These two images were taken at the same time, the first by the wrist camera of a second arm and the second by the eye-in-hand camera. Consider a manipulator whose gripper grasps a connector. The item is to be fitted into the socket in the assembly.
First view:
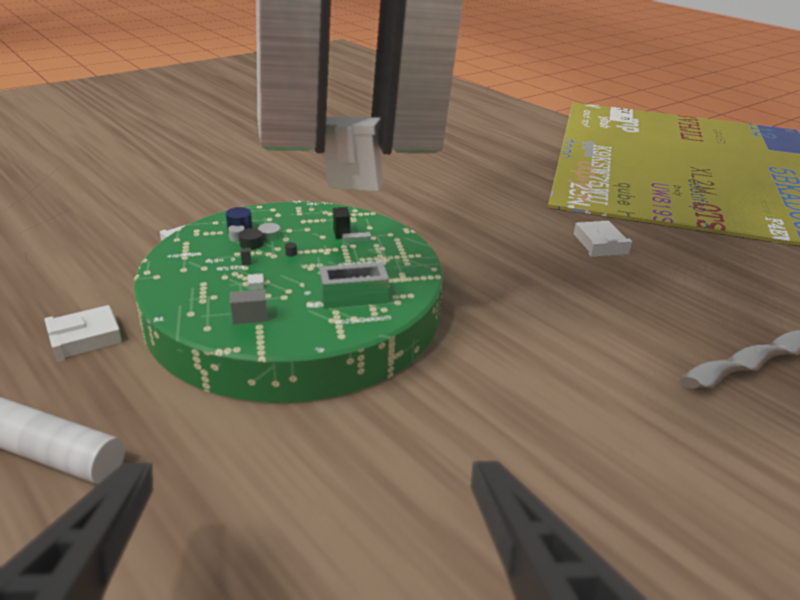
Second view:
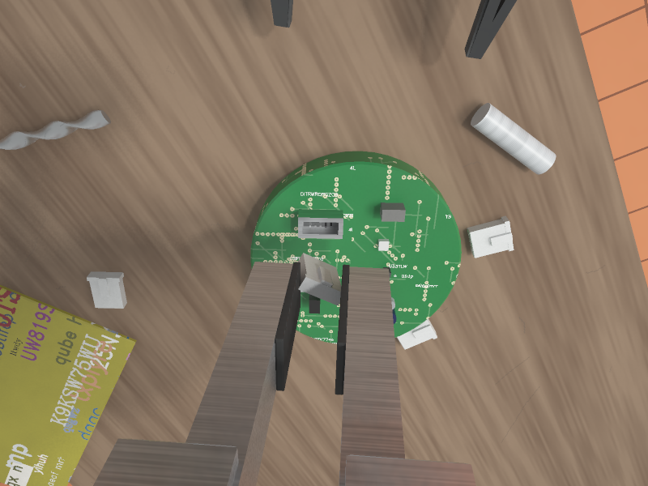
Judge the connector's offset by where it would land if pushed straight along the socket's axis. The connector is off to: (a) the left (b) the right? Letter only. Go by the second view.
a
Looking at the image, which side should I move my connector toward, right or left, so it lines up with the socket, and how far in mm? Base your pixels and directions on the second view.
Right, 1.0 mm
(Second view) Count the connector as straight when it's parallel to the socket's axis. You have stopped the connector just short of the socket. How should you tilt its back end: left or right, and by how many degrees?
Left, 7.1°
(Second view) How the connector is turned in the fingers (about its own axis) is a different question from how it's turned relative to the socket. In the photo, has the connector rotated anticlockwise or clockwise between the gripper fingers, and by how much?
It has rotated 28.5° clockwise between the fingers.
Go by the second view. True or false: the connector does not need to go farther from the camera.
True
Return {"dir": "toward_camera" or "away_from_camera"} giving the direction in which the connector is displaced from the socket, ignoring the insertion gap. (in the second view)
{"dir": "away_from_camera"}
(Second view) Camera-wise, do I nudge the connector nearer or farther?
nearer
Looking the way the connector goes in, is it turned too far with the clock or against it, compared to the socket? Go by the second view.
With it
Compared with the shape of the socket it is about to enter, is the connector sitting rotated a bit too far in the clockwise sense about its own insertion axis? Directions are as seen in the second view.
Yes
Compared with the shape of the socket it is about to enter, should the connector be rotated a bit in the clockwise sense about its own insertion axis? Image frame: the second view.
No
